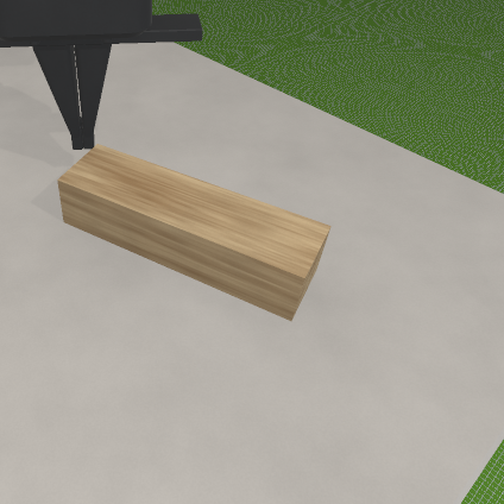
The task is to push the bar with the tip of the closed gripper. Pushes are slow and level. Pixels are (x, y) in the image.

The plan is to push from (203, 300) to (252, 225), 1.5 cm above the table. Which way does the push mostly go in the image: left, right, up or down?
up

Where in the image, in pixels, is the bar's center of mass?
(185, 224)

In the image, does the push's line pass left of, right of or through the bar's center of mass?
Right of it

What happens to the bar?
It slides, and turns counterclockwise by about 30° (seen from above).
